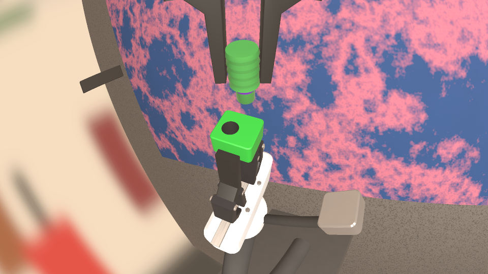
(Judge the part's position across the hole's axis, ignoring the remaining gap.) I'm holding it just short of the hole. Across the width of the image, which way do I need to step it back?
To the left.

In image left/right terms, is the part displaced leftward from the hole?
No

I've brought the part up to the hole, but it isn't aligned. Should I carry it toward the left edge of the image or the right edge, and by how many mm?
The left edge, 11.1 mm

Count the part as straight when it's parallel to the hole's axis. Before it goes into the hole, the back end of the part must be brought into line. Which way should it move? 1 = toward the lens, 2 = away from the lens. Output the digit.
2

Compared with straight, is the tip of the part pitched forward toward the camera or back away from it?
The tip is pitched back away from the camera.

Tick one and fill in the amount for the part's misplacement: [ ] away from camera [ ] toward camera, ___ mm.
Away from camera, 4.6 mm

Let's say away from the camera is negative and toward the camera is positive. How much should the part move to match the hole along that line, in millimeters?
+4.6 mm

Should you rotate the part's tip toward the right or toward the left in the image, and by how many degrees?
Toward the left, 2°

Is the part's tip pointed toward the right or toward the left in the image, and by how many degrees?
Toward the right, 2°
